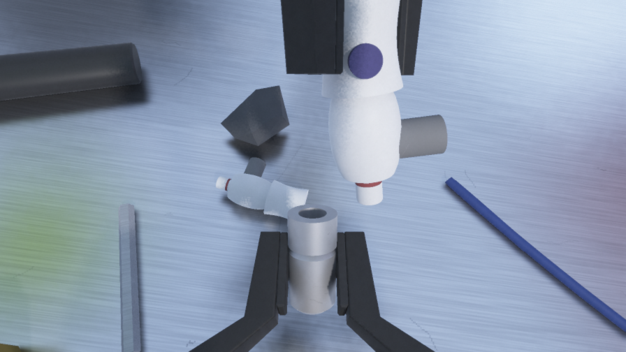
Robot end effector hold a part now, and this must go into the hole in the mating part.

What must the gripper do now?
Tilt the part's rear end 6.7° right and 7.7° farther from the camera, pivoting on its tip. Move the part 15.3 mm left and 2.7 mm closer to the camera. Then slide it straight in.
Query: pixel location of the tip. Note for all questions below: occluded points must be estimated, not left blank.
(369, 199)
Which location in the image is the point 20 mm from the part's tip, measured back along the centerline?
(364, 128)
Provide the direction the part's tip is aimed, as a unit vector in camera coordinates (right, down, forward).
[0.13, 0.92, 0.37]
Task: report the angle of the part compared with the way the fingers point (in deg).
10.2
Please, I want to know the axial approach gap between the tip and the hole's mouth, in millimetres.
3.4
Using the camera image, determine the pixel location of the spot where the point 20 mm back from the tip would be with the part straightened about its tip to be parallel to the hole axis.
(373, 125)
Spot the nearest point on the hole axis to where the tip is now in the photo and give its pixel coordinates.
(312, 201)
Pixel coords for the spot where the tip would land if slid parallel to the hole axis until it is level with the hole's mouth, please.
(369, 211)
